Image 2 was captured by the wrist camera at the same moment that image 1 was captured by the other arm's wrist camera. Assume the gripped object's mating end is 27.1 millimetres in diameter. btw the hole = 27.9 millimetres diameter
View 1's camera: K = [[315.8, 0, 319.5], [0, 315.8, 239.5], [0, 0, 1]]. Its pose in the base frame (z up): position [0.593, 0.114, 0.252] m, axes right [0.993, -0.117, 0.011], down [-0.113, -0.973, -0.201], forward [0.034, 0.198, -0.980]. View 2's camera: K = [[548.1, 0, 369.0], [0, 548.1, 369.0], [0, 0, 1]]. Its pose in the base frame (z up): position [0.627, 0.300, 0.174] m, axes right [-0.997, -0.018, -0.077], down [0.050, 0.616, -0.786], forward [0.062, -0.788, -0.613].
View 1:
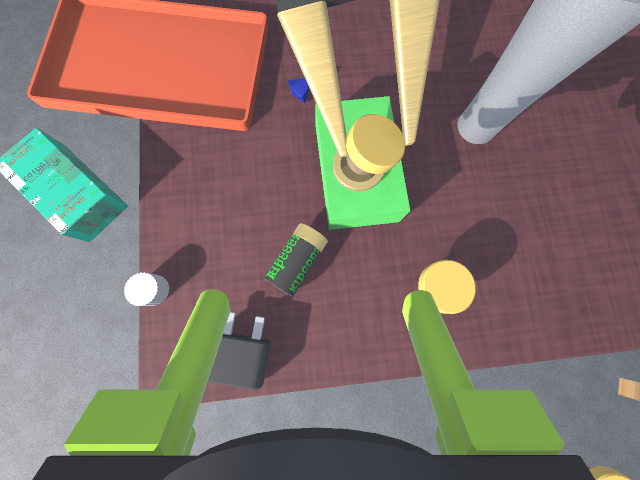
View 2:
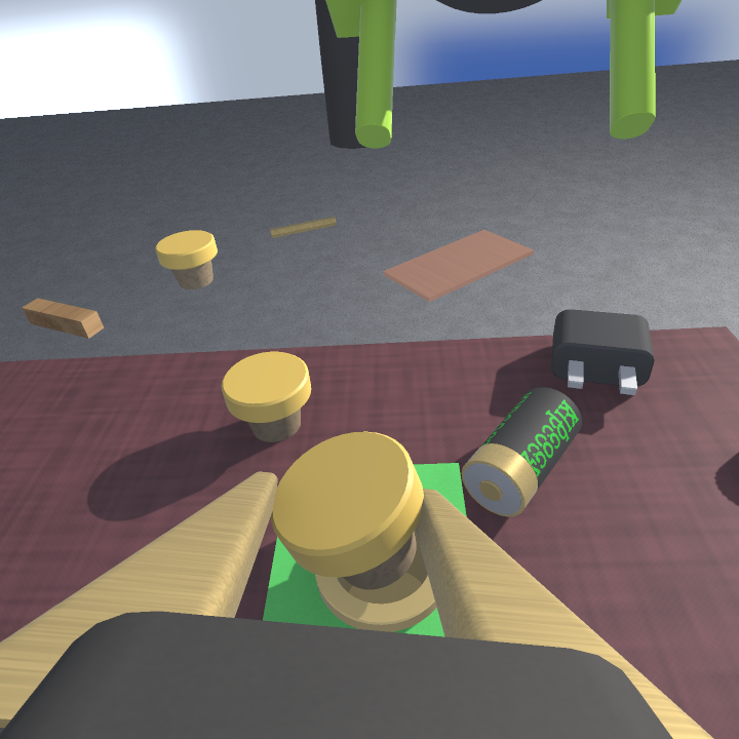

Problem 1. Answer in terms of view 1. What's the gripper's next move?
Tilt the gripped object's tail end 14 degrees to the left and 6 degrees nearer to the camera, pivoting on its bottom. Move the gripped object 0.7 mm to the left and 1.2 mm nearer to the camera. Then slide it straight in.
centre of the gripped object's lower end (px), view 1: [361, 160]
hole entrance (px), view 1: [359, 164]
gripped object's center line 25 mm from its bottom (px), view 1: [376, 143]
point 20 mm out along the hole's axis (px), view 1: [363, 151]
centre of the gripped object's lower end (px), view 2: [377, 551]
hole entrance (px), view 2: [381, 557]
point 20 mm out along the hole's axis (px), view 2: [377, 512]
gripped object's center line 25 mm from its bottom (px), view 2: [345, 495]
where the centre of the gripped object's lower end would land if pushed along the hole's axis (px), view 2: [378, 559]
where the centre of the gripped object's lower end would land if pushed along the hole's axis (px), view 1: [360, 162]
